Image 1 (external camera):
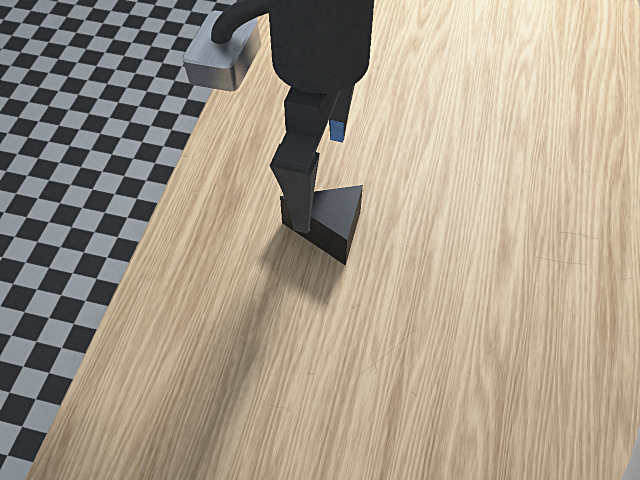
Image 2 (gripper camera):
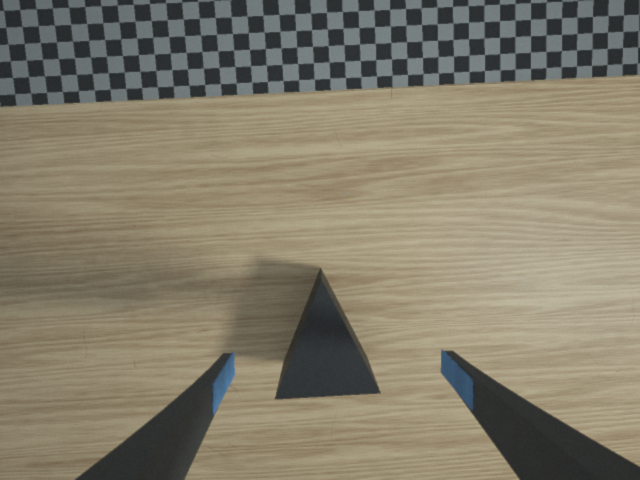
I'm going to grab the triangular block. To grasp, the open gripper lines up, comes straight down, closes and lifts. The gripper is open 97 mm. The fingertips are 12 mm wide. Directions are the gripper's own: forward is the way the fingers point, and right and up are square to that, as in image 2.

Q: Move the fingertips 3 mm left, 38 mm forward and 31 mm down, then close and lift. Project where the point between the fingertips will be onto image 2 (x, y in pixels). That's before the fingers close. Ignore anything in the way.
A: (328, 377)

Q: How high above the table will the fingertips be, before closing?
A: 25 mm

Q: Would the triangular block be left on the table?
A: No

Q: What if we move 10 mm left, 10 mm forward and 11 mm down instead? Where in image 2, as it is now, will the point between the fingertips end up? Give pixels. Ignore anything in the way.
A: (316, 373)

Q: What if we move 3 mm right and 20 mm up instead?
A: (345, 321)

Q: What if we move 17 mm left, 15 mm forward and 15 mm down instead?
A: (304, 374)

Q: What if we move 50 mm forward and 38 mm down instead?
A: (332, 376)

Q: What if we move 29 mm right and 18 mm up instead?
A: (399, 323)

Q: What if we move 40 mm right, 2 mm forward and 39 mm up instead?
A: (424, 277)

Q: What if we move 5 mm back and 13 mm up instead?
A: (339, 341)

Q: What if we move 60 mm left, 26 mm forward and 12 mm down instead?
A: (228, 358)
